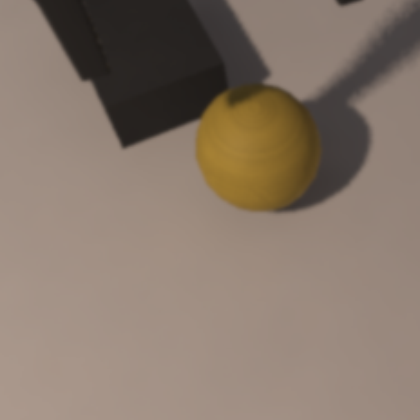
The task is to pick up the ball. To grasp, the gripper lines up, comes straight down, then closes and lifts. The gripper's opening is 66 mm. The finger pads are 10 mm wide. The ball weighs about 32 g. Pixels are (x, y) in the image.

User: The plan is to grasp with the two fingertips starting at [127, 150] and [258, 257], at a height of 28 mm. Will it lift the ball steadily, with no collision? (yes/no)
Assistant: no
